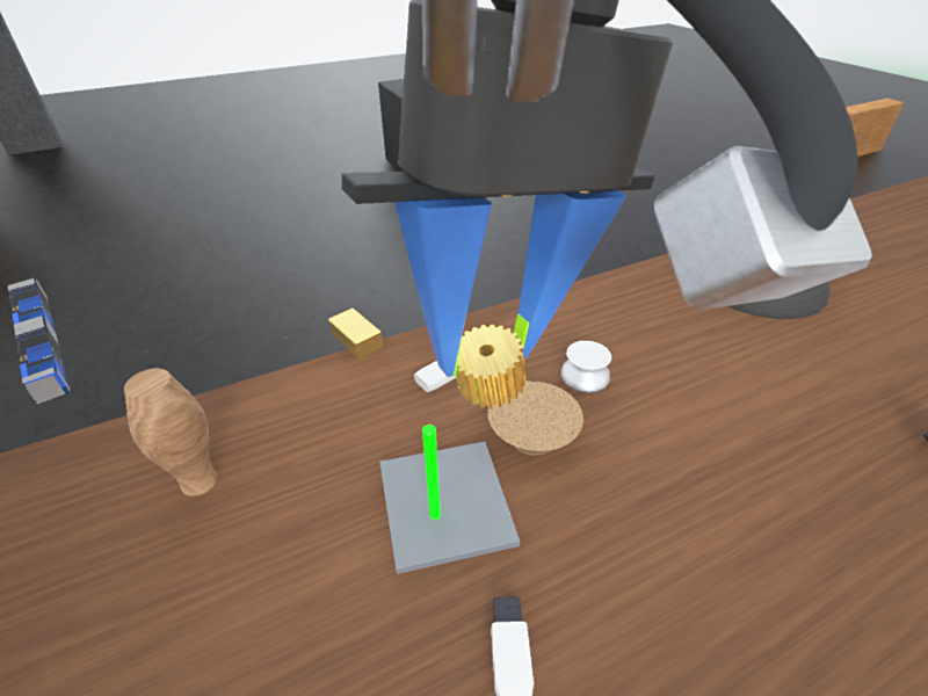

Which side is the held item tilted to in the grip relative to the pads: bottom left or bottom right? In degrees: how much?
Right, 21°
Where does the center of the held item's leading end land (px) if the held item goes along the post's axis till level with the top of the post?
(491, 390)
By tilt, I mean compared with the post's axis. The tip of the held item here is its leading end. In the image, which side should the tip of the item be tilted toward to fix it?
Left
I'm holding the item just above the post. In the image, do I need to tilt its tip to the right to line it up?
No
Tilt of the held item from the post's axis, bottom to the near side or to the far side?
Far side
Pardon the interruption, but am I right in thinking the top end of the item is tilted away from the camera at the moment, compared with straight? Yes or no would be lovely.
No
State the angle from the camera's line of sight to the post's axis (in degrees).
42°
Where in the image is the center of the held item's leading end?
(492, 380)
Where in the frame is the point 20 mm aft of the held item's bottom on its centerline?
(486, 351)
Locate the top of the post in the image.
(428, 428)
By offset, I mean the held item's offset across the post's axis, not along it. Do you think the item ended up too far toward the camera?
No
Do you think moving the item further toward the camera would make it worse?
No
